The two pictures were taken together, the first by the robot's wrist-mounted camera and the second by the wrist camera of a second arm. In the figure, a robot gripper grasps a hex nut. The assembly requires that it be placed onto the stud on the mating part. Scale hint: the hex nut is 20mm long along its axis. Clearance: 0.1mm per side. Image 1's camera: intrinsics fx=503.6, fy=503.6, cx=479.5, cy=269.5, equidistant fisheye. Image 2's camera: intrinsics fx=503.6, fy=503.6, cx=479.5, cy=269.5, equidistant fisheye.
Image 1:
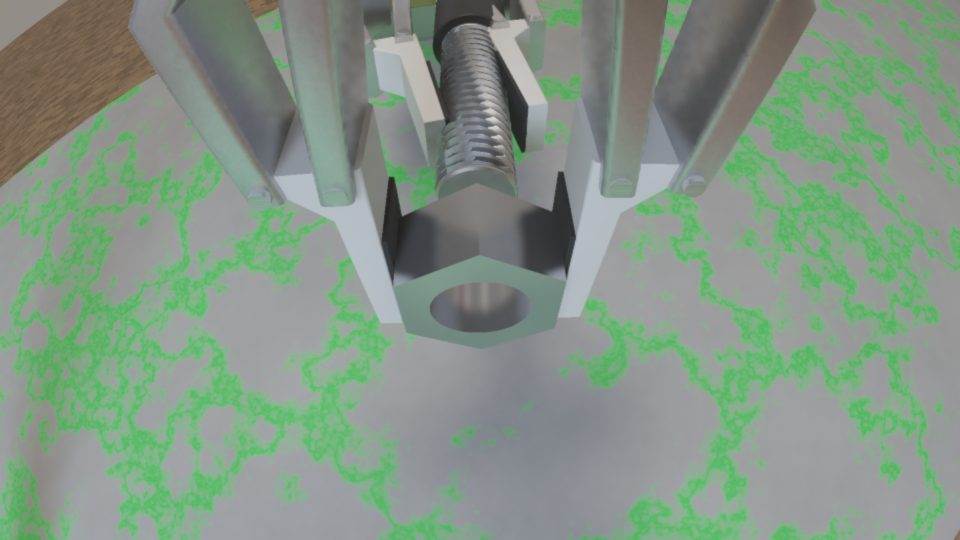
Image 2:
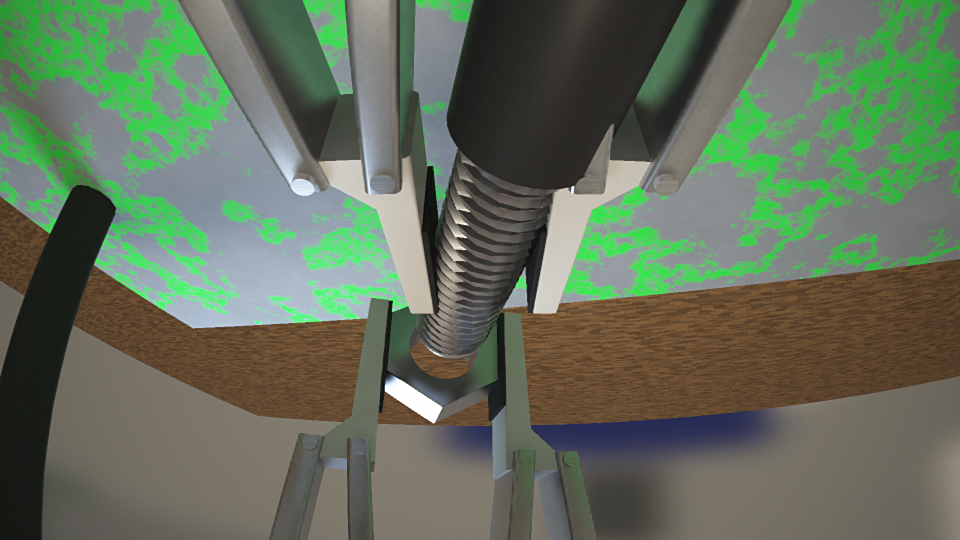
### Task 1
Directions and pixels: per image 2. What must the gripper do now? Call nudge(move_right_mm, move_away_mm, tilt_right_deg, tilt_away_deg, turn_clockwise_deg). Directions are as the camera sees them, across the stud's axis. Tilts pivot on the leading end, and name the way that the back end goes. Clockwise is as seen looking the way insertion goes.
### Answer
nudge(0.1, 0.0, 0, 0, 0)
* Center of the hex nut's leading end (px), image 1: [477, 241]
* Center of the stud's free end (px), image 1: [476, 197]
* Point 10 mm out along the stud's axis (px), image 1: [477, 225]
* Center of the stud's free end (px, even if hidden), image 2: [451, 326]
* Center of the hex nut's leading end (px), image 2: [444, 346]
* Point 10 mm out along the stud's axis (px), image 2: [447, 339]
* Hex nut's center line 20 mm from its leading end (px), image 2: [436, 367]
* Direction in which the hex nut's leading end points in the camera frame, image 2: [0.21, -0.54, -0.82]
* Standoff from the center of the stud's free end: 15.5 mm
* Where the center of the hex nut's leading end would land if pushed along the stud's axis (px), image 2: [451, 326]
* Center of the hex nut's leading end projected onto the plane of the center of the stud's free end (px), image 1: [476, 197]
